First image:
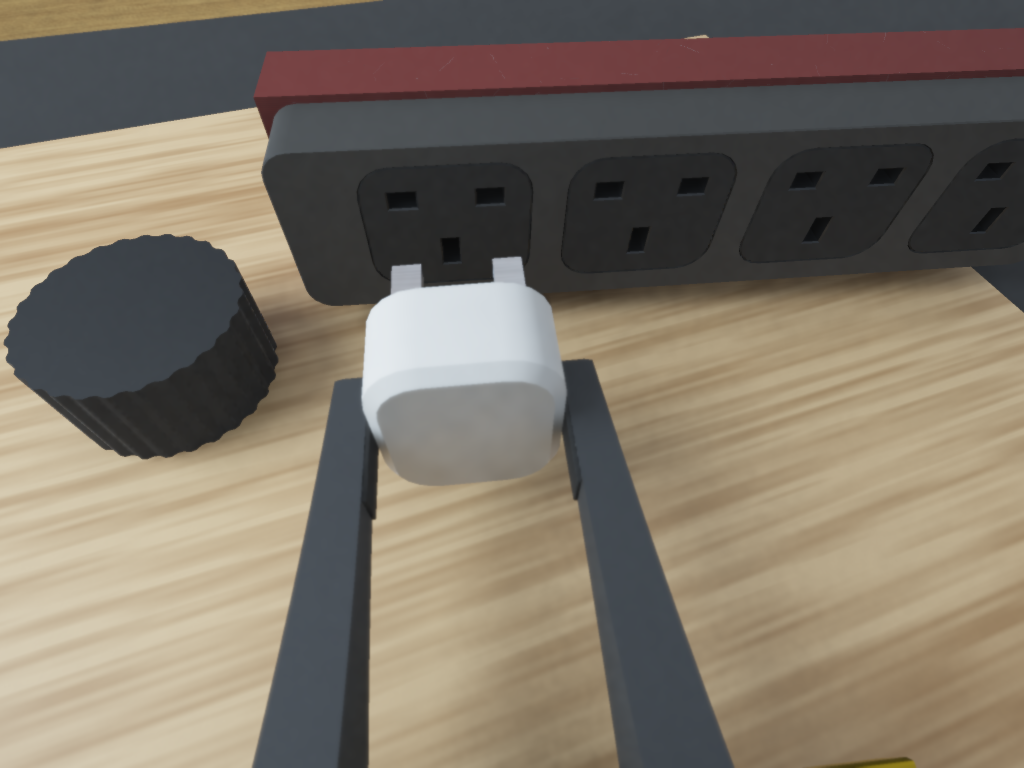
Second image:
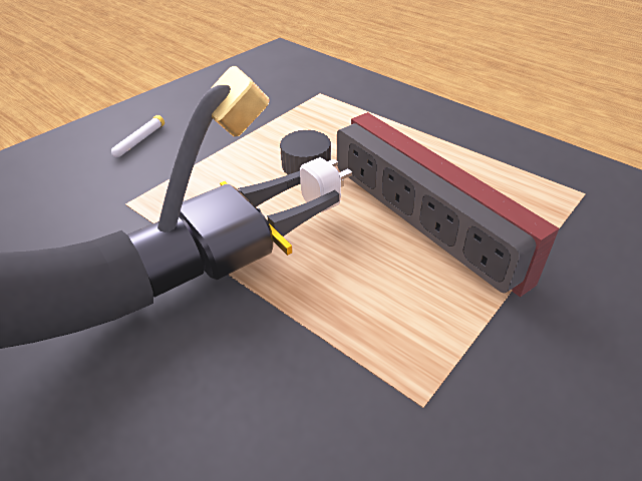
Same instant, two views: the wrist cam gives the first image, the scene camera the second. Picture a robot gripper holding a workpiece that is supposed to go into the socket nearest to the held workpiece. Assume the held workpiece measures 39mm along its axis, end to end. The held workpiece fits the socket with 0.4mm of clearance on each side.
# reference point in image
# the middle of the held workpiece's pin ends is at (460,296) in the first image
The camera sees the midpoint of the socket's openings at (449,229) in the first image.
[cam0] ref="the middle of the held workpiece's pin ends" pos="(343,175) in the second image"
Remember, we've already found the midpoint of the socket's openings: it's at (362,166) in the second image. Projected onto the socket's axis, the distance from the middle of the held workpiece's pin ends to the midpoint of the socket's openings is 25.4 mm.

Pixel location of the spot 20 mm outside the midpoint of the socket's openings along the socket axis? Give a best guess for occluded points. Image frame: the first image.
(452,284)
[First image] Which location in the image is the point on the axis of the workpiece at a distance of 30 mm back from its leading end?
(467,402)
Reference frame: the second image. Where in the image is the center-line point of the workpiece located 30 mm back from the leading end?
(318,186)
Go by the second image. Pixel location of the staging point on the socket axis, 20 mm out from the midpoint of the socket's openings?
(346,173)
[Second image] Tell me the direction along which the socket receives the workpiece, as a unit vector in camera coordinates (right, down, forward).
[0.81, -0.41, 0.42]
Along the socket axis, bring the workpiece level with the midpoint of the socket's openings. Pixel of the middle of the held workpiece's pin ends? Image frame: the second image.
(363,166)
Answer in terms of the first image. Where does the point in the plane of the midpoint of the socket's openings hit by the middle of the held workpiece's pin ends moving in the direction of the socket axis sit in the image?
(456,225)
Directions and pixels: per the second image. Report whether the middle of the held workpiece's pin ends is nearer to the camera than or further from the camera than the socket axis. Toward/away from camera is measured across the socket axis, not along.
nearer
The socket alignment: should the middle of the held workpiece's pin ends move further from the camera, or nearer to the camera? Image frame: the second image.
further
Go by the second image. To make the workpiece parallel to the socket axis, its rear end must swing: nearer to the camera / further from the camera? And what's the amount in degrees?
0.0°
